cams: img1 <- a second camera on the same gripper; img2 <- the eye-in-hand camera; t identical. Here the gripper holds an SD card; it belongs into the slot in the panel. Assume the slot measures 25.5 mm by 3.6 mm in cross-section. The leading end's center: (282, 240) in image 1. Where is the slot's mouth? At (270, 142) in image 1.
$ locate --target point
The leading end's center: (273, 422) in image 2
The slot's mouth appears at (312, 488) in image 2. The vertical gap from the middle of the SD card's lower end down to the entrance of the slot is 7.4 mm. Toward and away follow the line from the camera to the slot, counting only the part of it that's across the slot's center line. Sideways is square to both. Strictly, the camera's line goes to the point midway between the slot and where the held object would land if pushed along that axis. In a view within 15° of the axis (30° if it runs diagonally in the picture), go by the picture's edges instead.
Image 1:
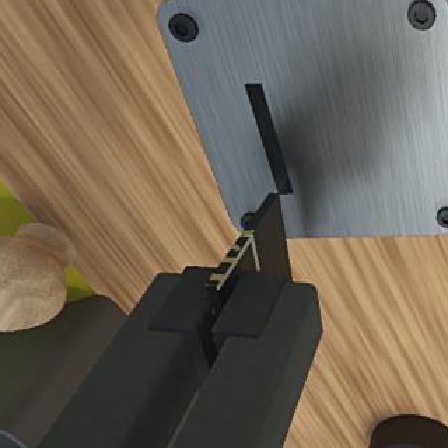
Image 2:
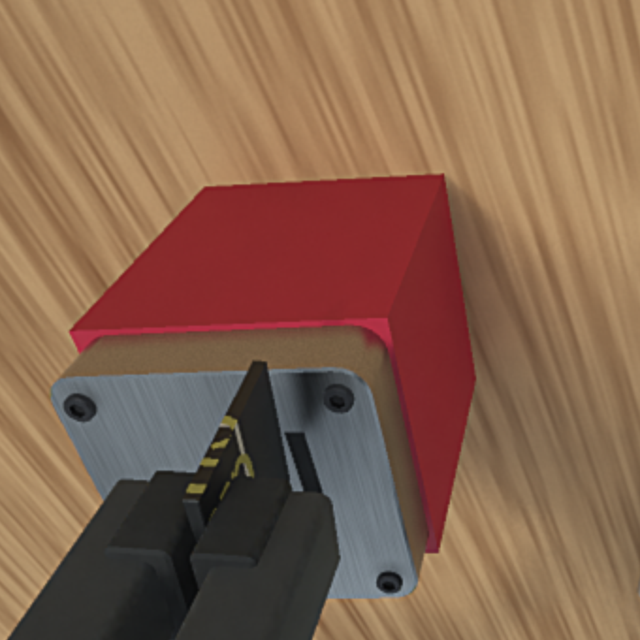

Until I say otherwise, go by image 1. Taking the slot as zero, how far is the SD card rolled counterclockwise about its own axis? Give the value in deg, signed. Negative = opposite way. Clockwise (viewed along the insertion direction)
-7

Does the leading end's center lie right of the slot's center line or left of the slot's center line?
Right

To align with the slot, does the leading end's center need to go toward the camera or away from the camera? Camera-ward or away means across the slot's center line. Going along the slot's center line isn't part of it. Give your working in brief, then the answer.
Image 1: leading end at (282, 240), slot at (270, 142)
Image 2: leading end at (273, 422), slot at (312, 488)
Let g be the gap along the axis, d the offset away from image 1's camera, and s the offset to the right in image 1
s ≈ 12.1 mm
In image 1 it looks 16.5 mm out along the axis: 0.56 g + 0.83 d - 0.06 s = 16.5
In image 2 it looks -7.7 mm out along the axis: 0.69 g - 0.72 d - 0.11 s = -7.7
Solving: g = 7.3 mm, d = 15.8 mm
Answer: Toward

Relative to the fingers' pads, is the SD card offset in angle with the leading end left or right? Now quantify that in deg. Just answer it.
Right, 2 degrees
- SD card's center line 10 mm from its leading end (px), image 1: (266, 266)
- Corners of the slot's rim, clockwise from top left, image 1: (243, 83), (261, 82), (293, 194), (278, 194)
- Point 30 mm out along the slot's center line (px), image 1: (216, 221)
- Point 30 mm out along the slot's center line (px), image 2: (262, 610)
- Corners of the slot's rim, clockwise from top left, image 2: (283, 432), (303, 431), (337, 539), (319, 539)
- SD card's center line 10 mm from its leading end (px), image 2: (255, 462)
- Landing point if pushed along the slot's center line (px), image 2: (285, 397)
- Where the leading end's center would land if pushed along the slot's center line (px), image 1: (291, 221)
